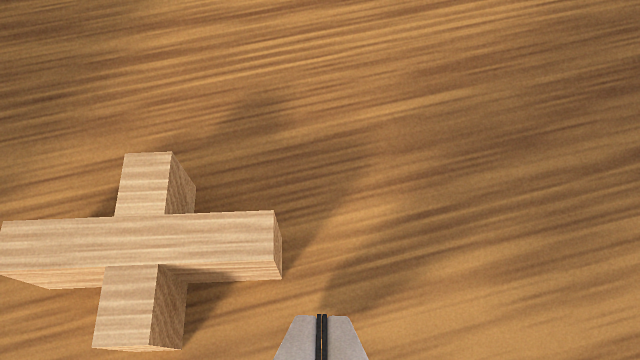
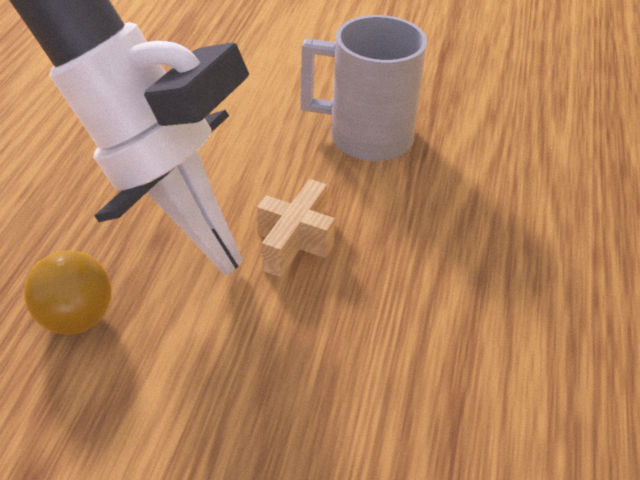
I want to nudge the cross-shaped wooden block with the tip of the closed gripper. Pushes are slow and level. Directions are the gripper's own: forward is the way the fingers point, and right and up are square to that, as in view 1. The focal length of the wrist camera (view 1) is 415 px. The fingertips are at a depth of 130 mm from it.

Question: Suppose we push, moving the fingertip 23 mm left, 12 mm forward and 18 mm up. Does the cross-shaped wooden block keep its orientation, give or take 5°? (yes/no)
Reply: no
